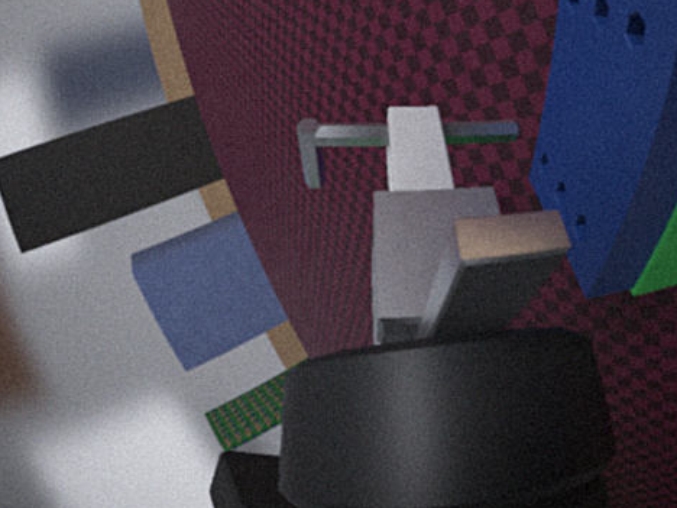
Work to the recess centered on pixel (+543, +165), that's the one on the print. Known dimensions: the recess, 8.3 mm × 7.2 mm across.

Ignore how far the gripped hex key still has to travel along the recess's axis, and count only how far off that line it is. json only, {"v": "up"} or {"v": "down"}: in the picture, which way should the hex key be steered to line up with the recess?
{"v": "down"}
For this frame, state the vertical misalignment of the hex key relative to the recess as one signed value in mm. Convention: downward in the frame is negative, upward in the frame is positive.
+12.2 mm
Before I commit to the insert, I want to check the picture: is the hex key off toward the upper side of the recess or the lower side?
It's off toward the upper side in the picture.
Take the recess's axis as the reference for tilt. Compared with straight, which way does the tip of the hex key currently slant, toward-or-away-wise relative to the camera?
Away from the camera
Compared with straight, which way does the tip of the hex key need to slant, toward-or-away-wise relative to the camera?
Toward the camera
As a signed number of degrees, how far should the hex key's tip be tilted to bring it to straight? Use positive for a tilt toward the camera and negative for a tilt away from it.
+2°
